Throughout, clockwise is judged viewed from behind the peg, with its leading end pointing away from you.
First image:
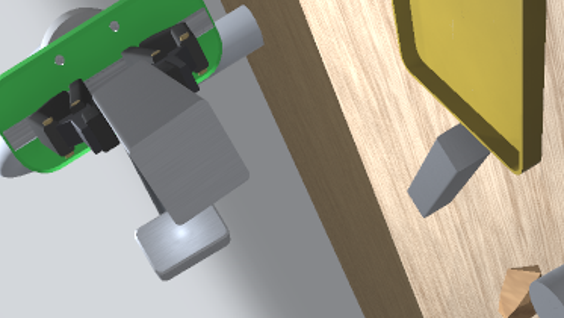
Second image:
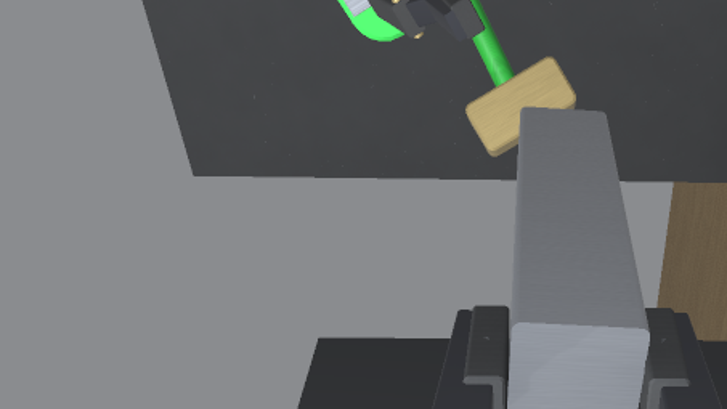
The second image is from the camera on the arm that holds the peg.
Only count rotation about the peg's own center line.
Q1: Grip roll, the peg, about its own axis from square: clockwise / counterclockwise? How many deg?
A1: clockwise, 3°
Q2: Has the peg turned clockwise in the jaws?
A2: yes
